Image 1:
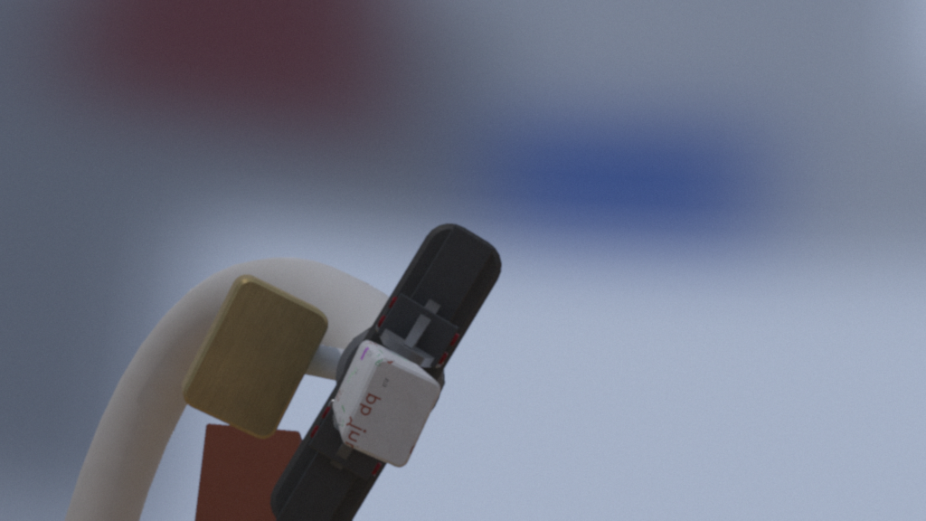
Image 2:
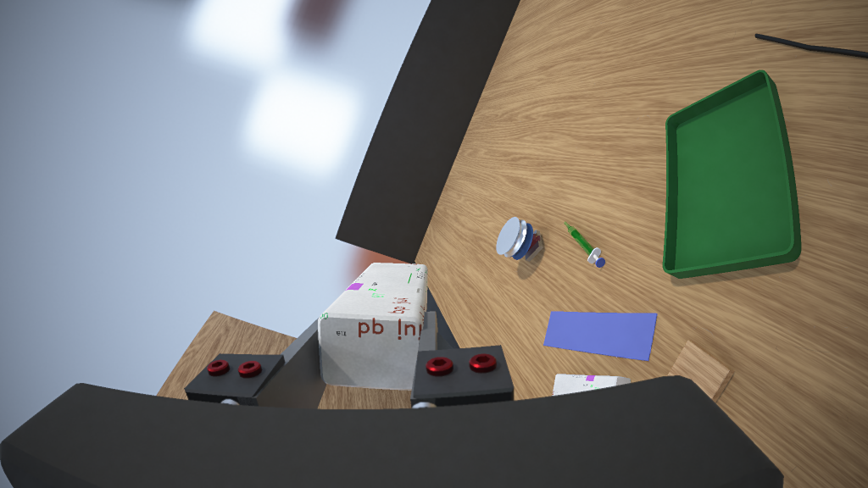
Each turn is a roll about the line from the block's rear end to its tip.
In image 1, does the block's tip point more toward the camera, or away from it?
toward
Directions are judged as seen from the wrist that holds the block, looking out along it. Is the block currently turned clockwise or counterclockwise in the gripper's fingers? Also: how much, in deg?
clockwise, 6°
